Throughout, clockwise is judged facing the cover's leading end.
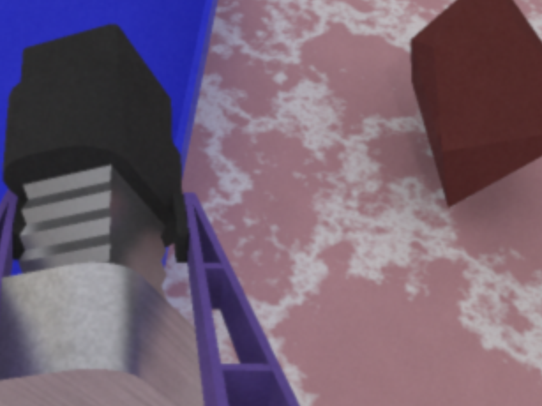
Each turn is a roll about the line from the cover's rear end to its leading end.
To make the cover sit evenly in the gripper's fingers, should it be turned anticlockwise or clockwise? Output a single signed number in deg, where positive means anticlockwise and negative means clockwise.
26
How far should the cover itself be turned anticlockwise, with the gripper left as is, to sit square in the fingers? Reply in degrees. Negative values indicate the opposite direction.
26
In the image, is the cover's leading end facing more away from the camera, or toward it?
away
